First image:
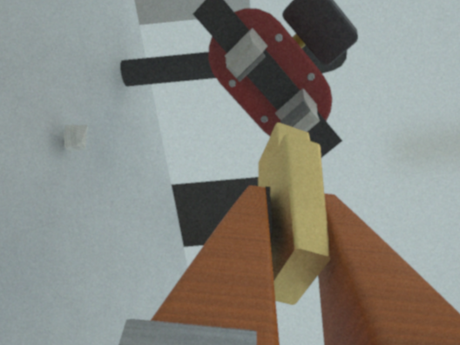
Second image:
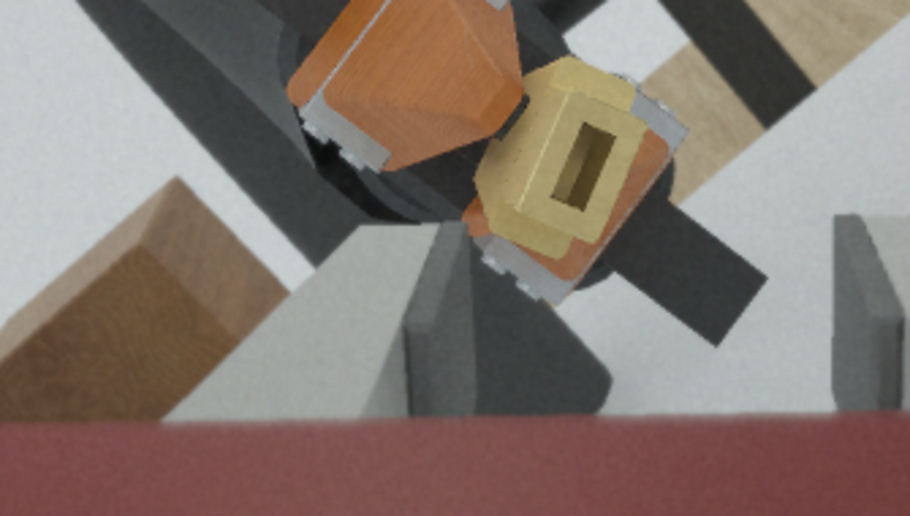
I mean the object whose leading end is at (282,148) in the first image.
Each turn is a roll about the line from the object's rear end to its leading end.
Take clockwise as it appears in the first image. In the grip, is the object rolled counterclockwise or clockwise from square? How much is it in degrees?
Clockwise, 13 degrees
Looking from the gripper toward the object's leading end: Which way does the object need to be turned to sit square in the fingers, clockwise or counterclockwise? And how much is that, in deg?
Counterclockwise, 13 degrees
